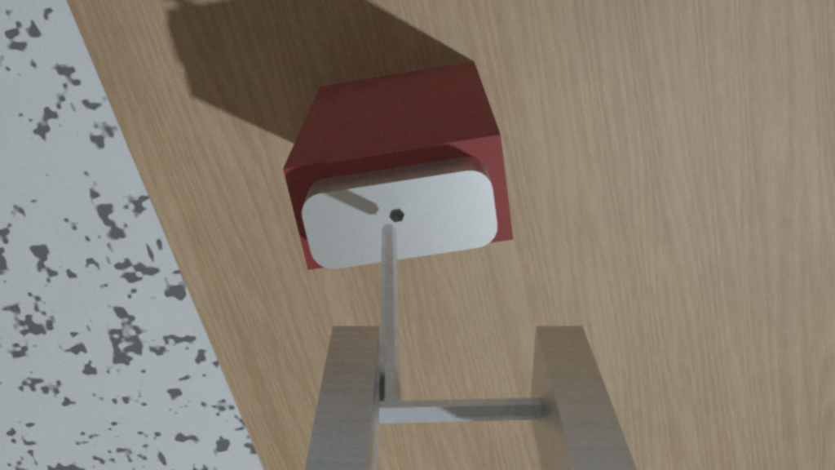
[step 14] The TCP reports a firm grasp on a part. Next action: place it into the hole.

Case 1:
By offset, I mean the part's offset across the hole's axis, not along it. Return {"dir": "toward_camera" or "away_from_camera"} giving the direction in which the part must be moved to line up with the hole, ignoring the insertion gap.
{"dir": "toward_camera"}
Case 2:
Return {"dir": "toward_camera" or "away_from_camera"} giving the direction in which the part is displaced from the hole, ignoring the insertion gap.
{"dir": "away_from_camera"}
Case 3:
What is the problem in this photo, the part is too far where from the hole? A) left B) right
A
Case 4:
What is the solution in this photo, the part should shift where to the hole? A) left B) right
B
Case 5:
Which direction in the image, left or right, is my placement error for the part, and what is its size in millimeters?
Left, 2.1 mm
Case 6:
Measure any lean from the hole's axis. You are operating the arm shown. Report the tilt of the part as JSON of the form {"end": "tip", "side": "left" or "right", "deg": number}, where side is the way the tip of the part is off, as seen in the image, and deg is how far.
{"end": "tip", "side": "left", "deg": 1.7}
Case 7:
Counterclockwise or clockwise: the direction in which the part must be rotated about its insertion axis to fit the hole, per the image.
counterclockwise
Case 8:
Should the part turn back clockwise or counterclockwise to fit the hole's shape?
counterclockwise
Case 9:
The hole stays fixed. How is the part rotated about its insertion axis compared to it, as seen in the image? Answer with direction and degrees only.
clockwise 9.1 degrees
